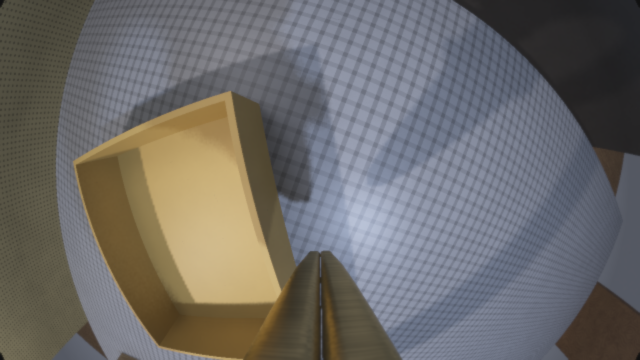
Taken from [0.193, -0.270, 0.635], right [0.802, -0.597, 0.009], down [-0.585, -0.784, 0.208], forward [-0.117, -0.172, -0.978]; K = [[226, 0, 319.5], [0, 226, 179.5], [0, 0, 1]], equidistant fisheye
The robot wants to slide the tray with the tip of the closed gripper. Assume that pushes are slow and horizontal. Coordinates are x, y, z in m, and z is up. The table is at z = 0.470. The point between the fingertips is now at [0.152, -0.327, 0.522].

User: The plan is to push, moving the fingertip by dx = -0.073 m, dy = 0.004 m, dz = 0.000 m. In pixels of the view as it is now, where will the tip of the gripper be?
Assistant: [232, 302]

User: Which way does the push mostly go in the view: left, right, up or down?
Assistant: left

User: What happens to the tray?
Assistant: It slides, and turns clockwise by about 15° (seen from above).
